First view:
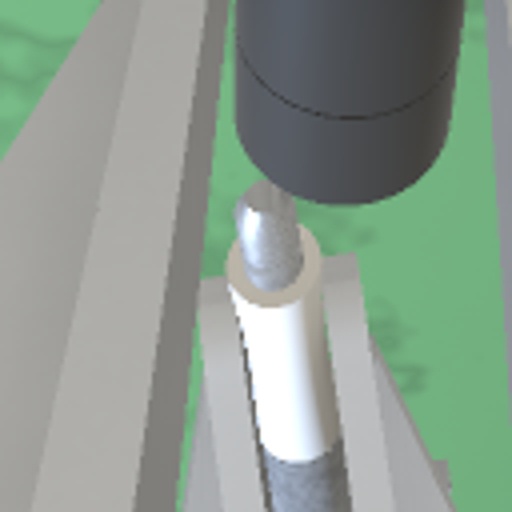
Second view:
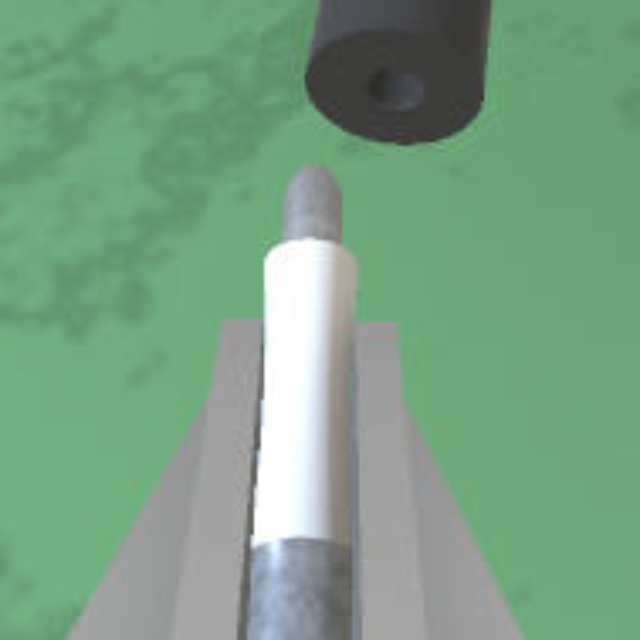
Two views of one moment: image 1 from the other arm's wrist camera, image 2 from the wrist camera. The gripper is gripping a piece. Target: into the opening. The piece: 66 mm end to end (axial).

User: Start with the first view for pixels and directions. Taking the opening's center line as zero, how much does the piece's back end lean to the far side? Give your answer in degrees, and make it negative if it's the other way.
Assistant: 1
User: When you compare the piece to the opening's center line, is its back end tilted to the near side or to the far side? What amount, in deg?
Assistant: far side, 1 deg
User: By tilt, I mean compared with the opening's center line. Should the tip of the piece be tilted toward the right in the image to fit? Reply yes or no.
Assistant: yes
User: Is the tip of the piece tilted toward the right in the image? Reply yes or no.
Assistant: no
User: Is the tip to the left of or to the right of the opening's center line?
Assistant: left
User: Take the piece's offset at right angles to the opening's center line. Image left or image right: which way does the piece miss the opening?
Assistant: Image left
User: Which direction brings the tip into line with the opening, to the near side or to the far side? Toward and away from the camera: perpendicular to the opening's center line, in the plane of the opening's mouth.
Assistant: far side
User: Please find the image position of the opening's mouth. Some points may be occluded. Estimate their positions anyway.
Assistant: (342, 106)
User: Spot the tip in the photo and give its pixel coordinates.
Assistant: (262, 196)
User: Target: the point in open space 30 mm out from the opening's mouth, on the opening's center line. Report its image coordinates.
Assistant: (327, 315)
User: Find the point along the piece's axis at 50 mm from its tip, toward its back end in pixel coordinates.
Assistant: (312, 493)
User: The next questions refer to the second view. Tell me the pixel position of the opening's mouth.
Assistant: (394, 89)
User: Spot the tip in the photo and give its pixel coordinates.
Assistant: (314, 174)
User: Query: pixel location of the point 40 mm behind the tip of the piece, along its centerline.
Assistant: (300, 621)
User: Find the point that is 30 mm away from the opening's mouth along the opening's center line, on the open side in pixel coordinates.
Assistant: (354, 372)
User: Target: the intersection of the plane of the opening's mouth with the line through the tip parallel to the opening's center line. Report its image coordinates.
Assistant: (330, 81)
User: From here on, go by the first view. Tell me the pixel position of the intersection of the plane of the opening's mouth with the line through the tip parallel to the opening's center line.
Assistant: (265, 114)
